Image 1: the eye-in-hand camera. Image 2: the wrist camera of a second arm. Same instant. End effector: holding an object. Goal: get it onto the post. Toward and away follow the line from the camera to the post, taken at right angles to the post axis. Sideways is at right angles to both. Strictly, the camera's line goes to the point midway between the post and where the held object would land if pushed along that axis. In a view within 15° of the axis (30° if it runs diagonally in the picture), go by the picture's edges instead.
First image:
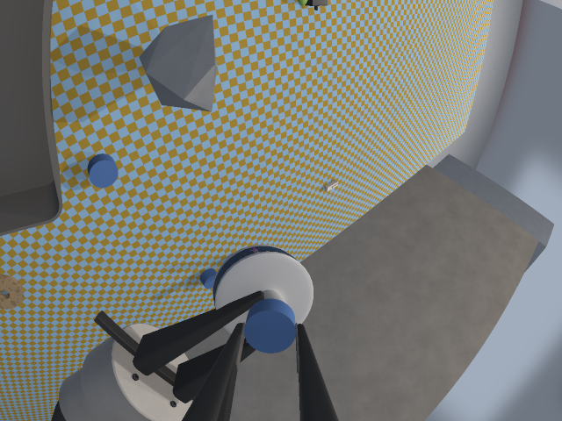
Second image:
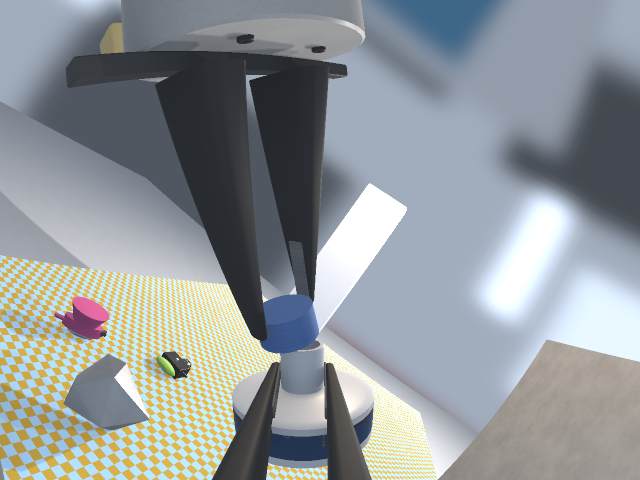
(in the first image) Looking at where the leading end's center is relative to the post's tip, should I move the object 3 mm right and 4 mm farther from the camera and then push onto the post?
Not yet. Swing the object's rear end 16° right and 9° farther from the camera, pivoting on its leading end. Then make that move, and push it straight on.
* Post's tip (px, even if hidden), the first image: (277, 319)
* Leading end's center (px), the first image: (271, 319)
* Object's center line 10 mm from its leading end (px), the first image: (270, 329)
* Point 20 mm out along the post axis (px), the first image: (289, 338)
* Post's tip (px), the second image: (302, 344)
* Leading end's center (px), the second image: (289, 336)
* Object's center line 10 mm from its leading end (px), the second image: (283, 316)
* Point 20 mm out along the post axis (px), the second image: (301, 298)
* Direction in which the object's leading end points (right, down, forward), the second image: [0.20, 0.94, 0.27]
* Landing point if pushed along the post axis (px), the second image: (289, 345)
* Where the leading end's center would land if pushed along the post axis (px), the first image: (269, 316)

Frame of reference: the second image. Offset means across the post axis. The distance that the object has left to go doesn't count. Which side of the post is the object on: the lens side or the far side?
the lens side

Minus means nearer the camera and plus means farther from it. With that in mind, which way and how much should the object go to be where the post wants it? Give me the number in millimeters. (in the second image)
+2 mm

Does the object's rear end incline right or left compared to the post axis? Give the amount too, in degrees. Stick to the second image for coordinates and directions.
Left, 13°

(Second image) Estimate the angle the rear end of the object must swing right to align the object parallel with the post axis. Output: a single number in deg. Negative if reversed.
+13
